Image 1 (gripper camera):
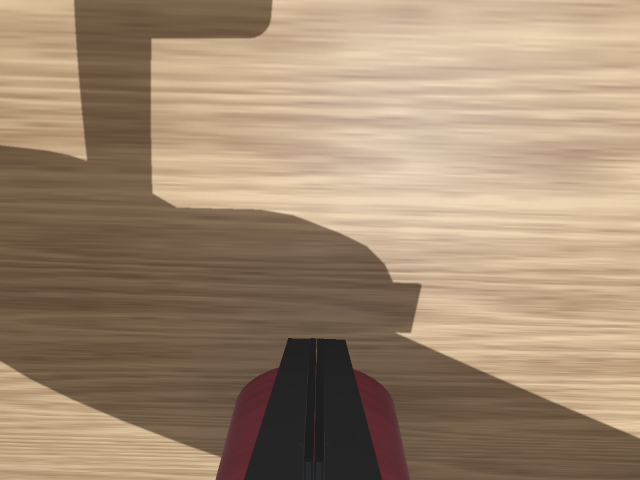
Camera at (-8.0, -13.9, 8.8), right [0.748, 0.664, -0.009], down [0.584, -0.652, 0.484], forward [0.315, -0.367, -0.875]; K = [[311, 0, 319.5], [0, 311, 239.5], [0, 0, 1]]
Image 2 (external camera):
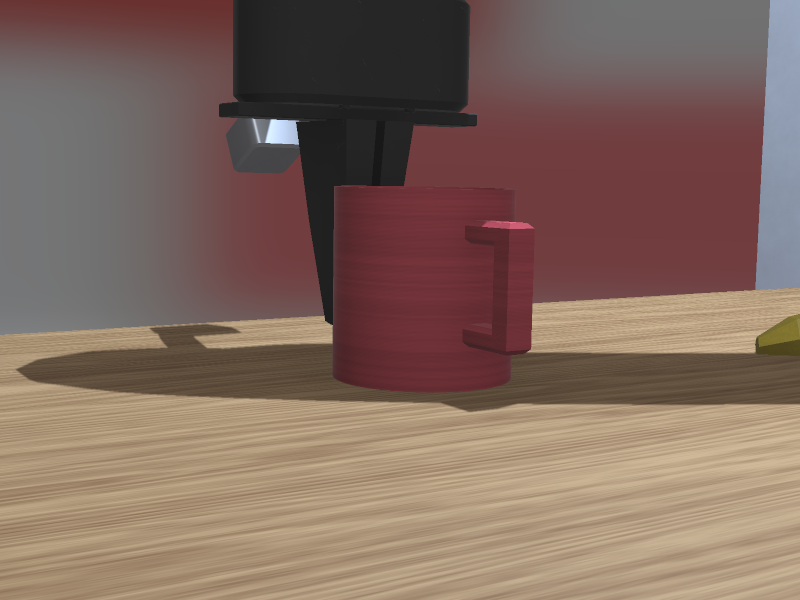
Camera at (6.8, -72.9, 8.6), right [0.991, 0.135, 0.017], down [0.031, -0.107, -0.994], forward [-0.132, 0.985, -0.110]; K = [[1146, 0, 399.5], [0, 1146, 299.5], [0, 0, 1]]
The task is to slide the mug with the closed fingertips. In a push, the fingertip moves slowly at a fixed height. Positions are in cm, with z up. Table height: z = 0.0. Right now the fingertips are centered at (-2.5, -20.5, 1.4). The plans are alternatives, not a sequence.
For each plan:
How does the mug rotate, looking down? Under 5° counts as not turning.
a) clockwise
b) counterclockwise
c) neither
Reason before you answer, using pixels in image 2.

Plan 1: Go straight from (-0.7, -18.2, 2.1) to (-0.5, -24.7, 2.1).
Center of mass: (431, 298)
Path: (395, 307) to (379, 324)
Looking along the push, its line passes 2.3 cm right of the center of mass.
Pushing on the right turns it counterclockwise.
Answer: b

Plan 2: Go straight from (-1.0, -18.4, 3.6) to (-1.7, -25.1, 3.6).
Center of mass: (431, 298)
Path: (389, 276) to (350, 289)
Looking along the push, its line passes 3.5 cm right of the center of mass.
Pushing on the right turns it counterclockwise.
Answer: b

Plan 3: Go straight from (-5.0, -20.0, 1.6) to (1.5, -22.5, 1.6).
Center of mass: (431, 298)
Path: (301, 319) to (432, 331)
Looking along the push, its line passes 2.7 cm left of the center of mass.
Pushing on the left turns it clockwise.
Answer: a
